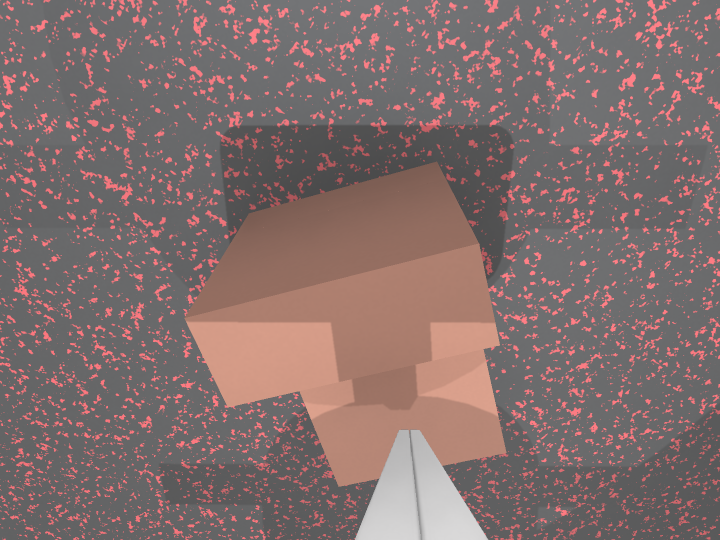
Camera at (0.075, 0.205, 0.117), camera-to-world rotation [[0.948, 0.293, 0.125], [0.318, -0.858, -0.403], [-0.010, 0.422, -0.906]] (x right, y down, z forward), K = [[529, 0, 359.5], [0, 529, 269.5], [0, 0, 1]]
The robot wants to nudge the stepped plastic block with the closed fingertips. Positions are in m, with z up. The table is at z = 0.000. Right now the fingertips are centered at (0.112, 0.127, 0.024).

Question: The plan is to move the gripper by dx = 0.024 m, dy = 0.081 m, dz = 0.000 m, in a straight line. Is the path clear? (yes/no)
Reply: yes
